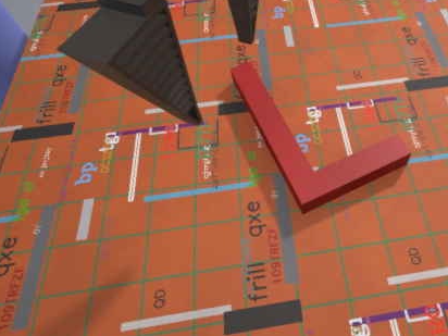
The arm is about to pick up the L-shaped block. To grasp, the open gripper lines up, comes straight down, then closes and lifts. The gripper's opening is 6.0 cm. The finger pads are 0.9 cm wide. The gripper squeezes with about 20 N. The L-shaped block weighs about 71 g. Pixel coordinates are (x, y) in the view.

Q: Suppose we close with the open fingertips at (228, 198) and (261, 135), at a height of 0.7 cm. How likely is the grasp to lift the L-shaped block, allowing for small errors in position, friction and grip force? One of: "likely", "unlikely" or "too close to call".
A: unlikely
